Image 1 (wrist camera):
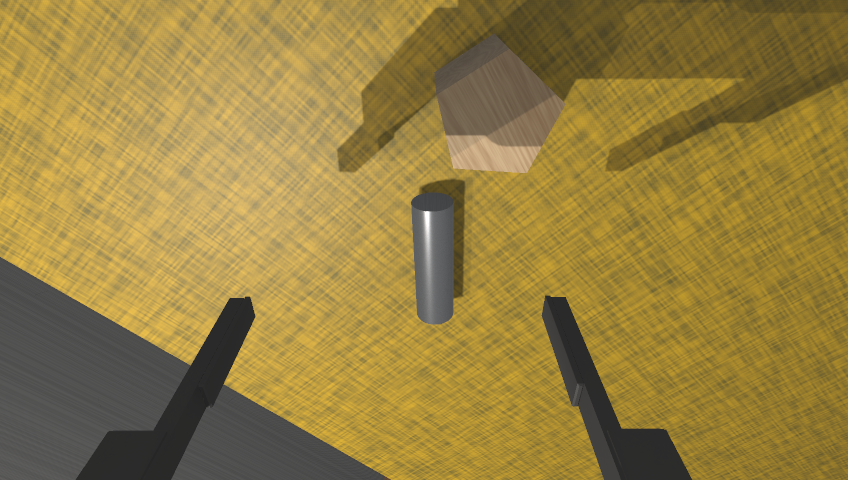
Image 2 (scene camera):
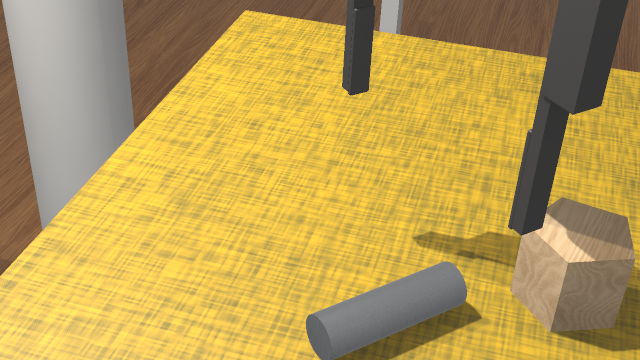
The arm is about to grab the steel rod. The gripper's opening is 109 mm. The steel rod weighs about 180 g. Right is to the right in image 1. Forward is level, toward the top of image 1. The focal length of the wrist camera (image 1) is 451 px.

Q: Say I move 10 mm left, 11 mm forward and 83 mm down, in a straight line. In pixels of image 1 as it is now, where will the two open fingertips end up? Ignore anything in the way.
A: (280, 186) and (489, 185)

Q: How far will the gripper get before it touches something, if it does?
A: About 77 mm

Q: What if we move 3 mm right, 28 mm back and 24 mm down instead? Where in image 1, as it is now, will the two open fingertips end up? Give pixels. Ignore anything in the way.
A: (290, 318) and (529, 317)

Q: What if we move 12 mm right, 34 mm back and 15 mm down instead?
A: (305, 344) and (550, 343)

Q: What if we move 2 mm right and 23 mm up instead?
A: (236, 352) and (565, 350)

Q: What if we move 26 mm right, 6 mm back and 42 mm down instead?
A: (341, 258) and (576, 257)

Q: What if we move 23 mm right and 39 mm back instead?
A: (326, 378) and (584, 377)

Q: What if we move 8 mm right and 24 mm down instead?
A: (290, 269) and (549, 268)

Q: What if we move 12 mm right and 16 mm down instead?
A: (294, 280) and (562, 279)

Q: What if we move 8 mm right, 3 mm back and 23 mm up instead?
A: (256, 358) and (581, 357)
